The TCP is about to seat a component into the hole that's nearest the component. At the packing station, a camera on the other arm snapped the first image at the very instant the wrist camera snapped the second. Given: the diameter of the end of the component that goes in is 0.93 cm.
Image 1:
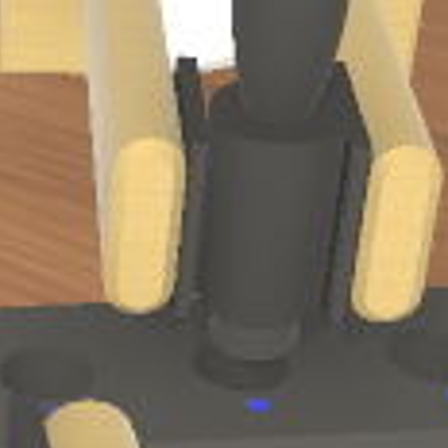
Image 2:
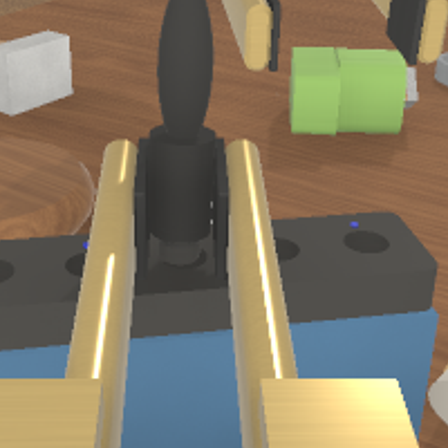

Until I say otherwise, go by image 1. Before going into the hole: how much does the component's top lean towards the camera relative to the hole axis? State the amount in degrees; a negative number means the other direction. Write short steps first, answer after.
Tip at (252, 337)
30 mm back along its center line: (279, 98)
If it were straight, that would be at (287, 91)
The difference has a component of 7.1 px nearer to the camera
At about 4.4 px/mm, that's 7.1 / 4.4 = 1.6 mm
Its top leans asin(1.6 / 30) = 3° that way, so its tip points further from the camera
Final answer: 3
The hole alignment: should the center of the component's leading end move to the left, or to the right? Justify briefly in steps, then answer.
Tip at (252, 337), hole at (241, 364)
Gap along the axis ≈ 1.9 mm
Pushed straight in, it lands at (250, 351)
Its miss has a component of 7.3 px to the right
Scale that way ≈ 9.28 px/mm
Offset = 7.3 / 9.28 = 0.8 mm
Final answer: Left
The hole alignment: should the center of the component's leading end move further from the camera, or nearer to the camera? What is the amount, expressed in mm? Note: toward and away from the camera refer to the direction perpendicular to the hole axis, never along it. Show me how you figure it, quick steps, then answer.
Image 1: tip at (252, 337), hole at (241, 364)
Image 2: tip at (178, 255), hole at (184, 256)
Let g be the gap along the axis, d the offset away from image 1's camera, and s the offset to the right in image 1
s ≈ 0.8 mm
In image 1 it looks 3.1 mm out along the axis: 0.84 g + 0.54 d = 3.1
In image 2 it looks 0.2 mm out along the axis: 0.86 g - 0.51 d + 0.08 s = 0.2
Solving: g = 1.9 mm, d = 2.9 mm
Final answer: Nearer, 2.9 mm
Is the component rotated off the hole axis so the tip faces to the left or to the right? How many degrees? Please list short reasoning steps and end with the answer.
Tip at (252, 337)
30 mm back along its center line: (279, 98)
If it were straight, that would be at (287, 91)
The difference has a component of 7.0 px to the left
At about 10.03 px/mm, that's 7.0 / 10.03 = 0.7 mm
Its top leans asin(0.7 / 30) = 1° that way, so its tip points to the right
Final answer: Right, 1°
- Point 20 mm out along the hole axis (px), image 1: (263, 205)
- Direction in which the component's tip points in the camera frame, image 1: [0.05, 0.77, 0.64]
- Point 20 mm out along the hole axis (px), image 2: (184, 177)
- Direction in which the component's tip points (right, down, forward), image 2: [-0.03, 0.92, 0.39]
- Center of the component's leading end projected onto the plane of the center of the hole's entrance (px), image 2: (178, 262)
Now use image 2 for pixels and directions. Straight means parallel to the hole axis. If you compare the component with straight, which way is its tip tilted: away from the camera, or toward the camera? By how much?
Toward the camera, 3 degrees
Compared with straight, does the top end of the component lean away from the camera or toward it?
away
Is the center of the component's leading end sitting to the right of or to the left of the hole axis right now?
Left
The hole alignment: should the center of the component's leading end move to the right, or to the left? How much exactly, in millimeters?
Right, 1.2 mm
